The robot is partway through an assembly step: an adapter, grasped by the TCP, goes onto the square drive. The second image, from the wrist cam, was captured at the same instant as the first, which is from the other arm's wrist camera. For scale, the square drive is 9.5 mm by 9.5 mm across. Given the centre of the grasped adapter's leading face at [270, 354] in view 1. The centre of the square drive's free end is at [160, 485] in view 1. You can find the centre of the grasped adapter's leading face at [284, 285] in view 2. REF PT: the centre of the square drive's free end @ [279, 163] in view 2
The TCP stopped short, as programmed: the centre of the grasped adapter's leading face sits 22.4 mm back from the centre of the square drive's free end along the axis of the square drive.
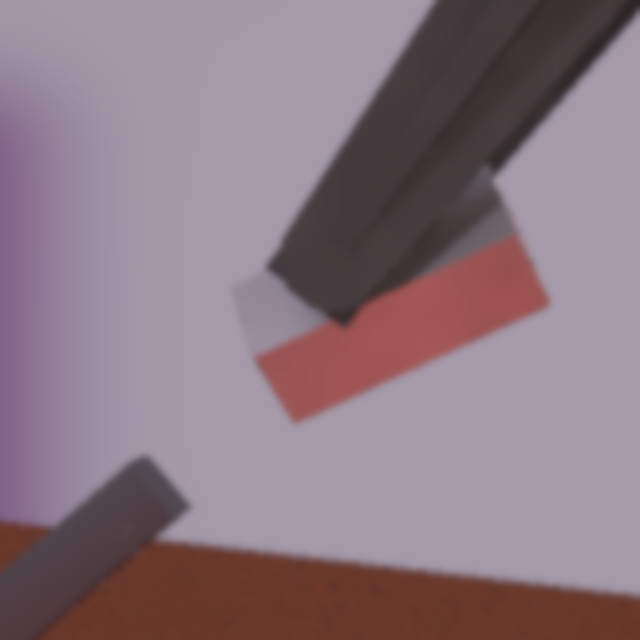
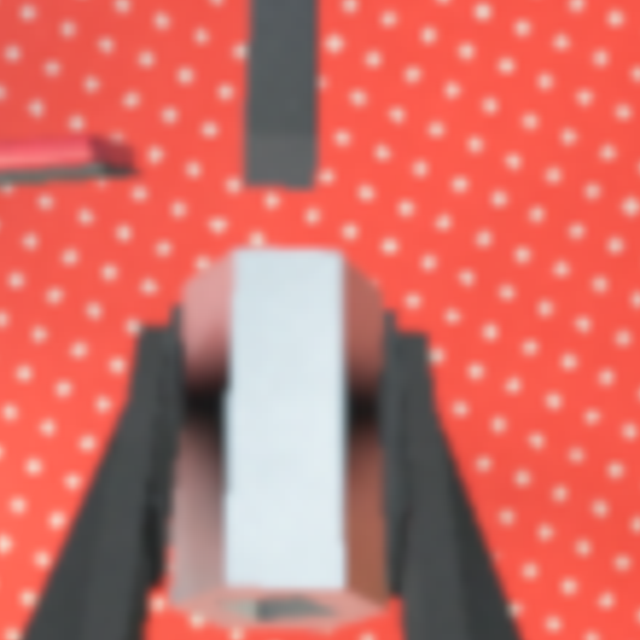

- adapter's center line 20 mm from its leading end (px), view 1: [408, 289]
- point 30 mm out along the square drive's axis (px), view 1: [331, 338]
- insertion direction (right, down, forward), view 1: [-0.76, 0.65, 0.09]
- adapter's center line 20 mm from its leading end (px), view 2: [281, 457]
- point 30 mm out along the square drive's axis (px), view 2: [274, 360]
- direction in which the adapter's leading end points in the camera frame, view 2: [0.01, -0.91, 0.41]
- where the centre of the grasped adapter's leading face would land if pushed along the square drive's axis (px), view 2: [287, 142]
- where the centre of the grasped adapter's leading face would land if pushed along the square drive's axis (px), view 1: [144, 463]
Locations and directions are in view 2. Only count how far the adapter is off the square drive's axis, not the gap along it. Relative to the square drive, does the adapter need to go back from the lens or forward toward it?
Back from the lens, 3.6 mm.
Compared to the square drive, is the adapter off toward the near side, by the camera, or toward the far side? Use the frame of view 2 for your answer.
Toward the near side, 3.6 mm.
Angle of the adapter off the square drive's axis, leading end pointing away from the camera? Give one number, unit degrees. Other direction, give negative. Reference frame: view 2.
-15
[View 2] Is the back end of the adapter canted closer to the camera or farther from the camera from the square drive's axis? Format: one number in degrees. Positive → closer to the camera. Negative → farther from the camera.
-15
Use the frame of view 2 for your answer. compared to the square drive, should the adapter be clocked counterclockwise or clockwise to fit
clockwise
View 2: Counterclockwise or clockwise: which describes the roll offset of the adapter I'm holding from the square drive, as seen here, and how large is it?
Counterclockwise, 28°.
